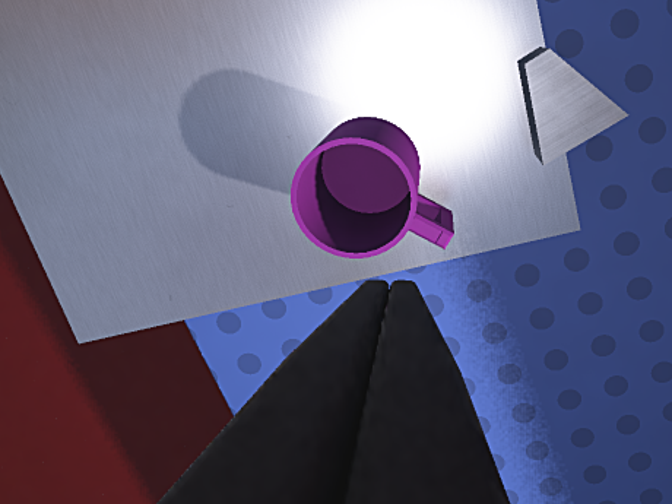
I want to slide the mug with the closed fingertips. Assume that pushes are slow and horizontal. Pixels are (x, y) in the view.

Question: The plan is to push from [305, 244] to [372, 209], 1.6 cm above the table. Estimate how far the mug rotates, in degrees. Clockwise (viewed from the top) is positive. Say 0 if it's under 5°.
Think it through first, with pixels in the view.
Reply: In the view, it goes mostly right.
The center of mass is at [371, 183]. Projected to the push's height, it's at [374, 177].
The push's line passes below the center of mass.
Pushing right, below the center of mass, turns it counterclockwise.
Answer: -25
